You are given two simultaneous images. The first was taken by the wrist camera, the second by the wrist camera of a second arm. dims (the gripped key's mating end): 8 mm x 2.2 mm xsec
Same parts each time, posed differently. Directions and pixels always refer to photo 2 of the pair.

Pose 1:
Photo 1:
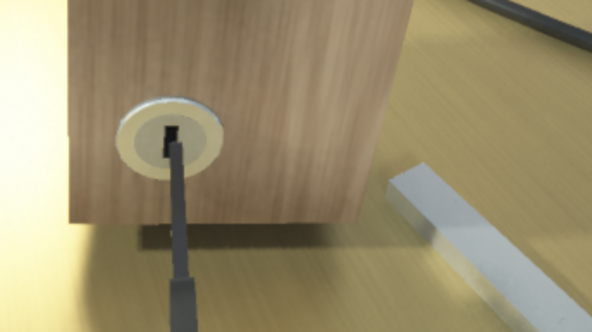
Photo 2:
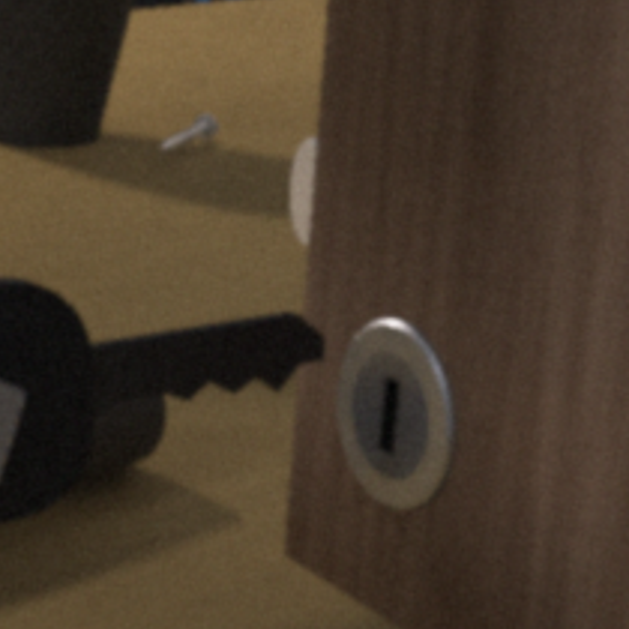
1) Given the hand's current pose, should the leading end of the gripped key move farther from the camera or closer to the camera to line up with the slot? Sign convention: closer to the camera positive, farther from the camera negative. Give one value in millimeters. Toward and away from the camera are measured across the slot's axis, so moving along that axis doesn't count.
-4
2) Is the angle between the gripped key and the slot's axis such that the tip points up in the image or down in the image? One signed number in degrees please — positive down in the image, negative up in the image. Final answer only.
-2
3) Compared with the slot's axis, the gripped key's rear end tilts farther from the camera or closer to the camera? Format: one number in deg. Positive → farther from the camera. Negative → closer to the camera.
-1
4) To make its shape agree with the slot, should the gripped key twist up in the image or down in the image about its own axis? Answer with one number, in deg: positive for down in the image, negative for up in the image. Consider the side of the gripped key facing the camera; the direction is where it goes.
4
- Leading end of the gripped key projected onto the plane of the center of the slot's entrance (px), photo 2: [399, 336]

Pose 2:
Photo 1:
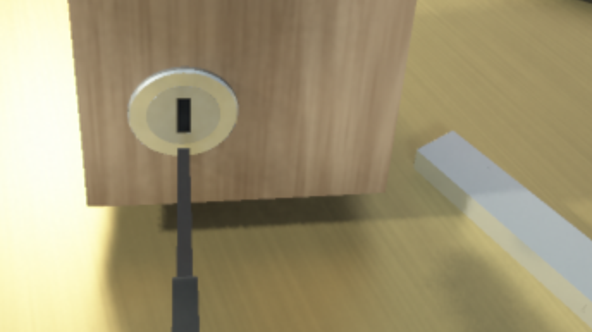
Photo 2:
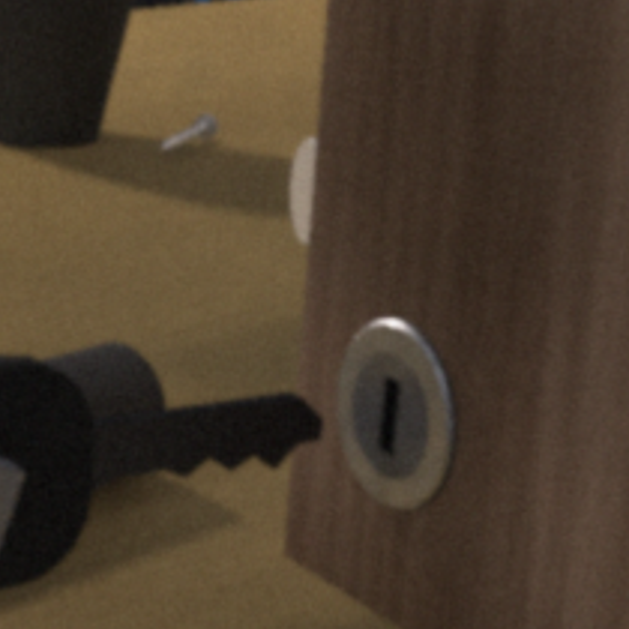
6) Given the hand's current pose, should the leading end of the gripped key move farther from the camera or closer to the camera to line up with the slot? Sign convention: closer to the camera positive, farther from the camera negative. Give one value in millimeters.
0
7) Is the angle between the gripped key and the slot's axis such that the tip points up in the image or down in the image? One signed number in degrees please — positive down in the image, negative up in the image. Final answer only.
0
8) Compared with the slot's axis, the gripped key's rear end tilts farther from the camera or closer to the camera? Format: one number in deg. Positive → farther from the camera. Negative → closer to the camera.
0
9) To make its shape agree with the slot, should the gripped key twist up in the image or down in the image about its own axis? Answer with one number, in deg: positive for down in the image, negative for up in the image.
0
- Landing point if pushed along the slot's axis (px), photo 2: [389, 415]

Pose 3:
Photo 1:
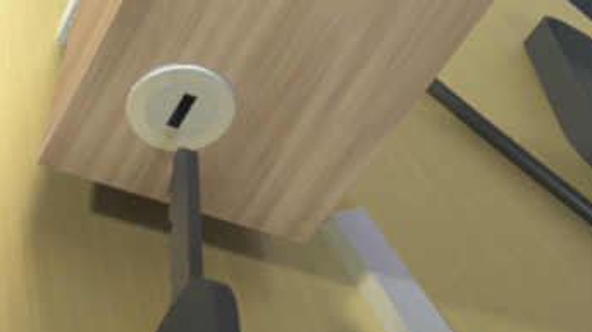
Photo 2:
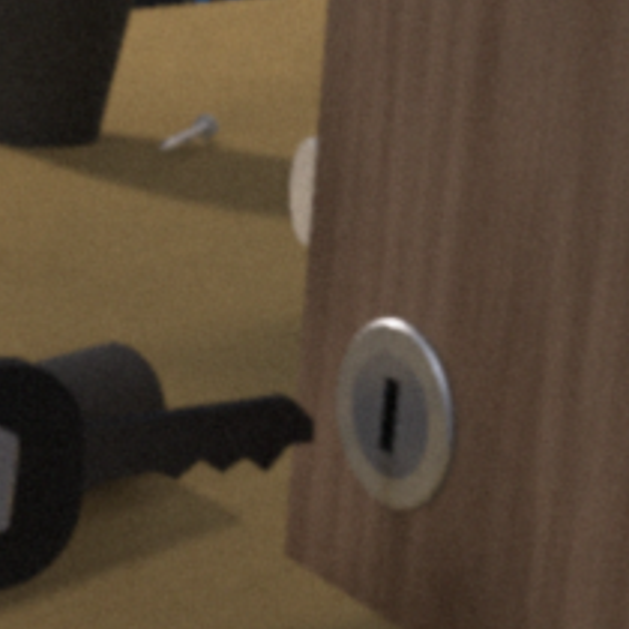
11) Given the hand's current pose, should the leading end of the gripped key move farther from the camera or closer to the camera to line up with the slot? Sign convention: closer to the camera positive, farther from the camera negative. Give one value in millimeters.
0
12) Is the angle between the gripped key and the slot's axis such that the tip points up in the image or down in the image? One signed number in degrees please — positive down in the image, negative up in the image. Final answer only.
0
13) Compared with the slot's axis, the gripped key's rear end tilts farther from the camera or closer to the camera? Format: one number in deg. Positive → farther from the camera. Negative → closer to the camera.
0
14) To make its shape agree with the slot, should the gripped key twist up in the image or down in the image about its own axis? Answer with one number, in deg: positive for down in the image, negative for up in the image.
0
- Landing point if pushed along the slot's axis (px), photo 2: [389, 416]

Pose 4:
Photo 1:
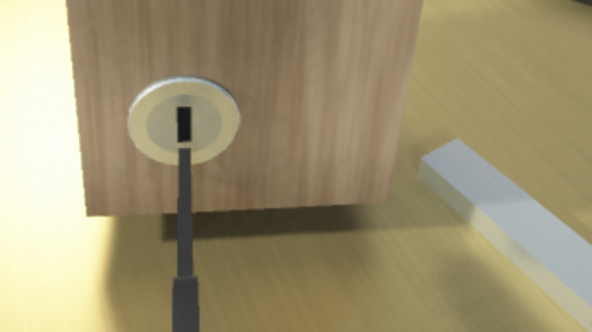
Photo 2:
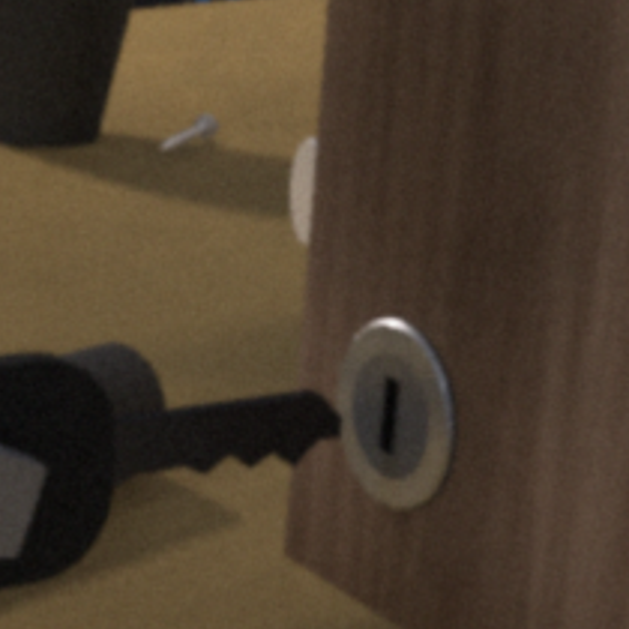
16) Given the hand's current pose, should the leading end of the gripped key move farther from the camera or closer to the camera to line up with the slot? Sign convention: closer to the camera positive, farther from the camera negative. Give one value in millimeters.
0
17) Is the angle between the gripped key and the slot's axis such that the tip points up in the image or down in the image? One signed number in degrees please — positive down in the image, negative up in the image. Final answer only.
0
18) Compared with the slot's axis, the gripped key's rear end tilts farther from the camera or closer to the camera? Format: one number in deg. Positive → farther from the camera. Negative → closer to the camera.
0
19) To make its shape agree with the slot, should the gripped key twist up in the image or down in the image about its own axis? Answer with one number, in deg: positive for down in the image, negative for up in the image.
0
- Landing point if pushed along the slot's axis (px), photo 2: [389, 416]

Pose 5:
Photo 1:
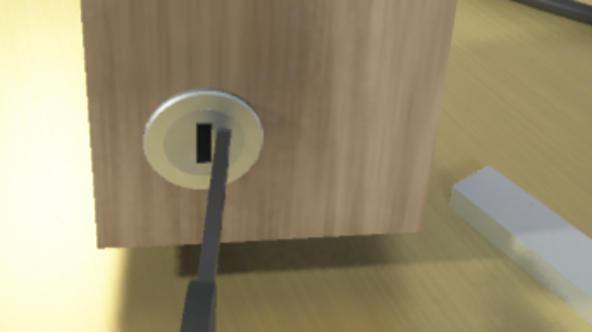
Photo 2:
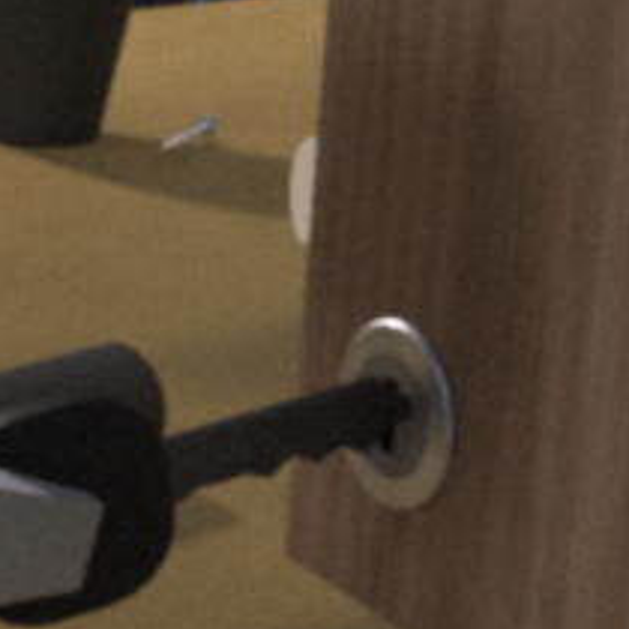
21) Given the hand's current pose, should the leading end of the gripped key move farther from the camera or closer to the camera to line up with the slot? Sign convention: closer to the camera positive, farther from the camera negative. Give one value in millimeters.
-4
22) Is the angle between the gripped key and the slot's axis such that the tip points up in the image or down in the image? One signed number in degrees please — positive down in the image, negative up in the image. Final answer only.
-8
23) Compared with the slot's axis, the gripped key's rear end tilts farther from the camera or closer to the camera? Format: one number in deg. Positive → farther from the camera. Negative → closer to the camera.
13
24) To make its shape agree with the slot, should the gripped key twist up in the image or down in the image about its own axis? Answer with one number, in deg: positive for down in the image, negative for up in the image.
0
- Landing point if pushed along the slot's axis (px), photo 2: [411, 404]
